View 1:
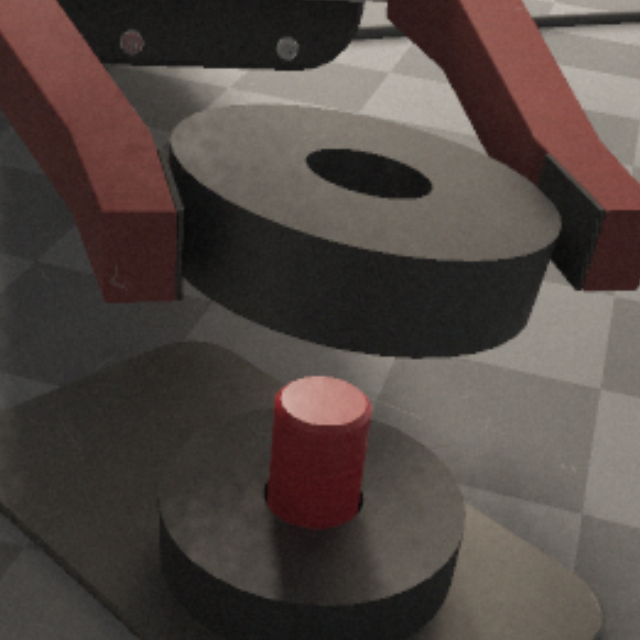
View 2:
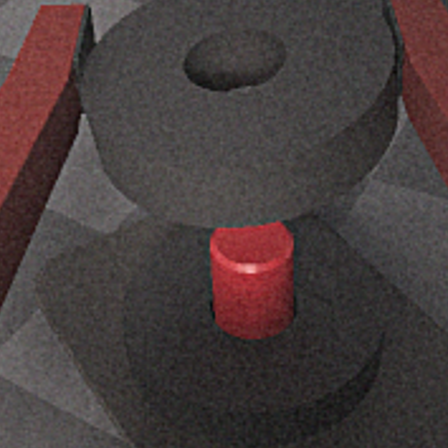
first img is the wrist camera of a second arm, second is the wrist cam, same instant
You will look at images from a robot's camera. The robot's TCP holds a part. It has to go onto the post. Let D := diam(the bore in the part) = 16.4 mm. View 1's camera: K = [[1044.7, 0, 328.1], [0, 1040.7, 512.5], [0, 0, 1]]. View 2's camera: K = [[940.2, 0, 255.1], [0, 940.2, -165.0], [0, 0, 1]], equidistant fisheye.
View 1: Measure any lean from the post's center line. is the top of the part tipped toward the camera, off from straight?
no
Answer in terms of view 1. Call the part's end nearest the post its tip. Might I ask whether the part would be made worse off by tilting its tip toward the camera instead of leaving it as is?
Yes
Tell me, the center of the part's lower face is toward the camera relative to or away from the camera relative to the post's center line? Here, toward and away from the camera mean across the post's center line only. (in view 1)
Toward
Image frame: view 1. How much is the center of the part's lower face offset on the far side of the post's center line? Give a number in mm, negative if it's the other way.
-4
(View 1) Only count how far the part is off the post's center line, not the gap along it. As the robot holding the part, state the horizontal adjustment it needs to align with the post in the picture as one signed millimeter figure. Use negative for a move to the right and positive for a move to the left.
+1 mm
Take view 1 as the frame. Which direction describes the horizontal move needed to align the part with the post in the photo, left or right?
Left
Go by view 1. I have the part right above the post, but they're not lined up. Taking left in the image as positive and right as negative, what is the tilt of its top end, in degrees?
-6°
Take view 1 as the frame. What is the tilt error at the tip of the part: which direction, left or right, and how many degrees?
Left, 6°
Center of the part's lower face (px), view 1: (348, 264)
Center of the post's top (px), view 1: (323, 400)
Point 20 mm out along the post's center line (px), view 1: (336, 282)
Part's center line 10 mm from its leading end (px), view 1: (365, 192)
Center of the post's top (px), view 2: (251, 238)
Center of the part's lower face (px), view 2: (246, 117)
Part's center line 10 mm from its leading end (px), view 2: (237, 70)
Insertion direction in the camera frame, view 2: [0.02, 0.93, 0.36]
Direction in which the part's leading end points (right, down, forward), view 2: [0.14, 0.91, 0.40]
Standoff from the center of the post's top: 25 mm
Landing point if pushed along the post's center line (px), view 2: (249, 223)
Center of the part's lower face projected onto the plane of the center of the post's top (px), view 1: (331, 415)
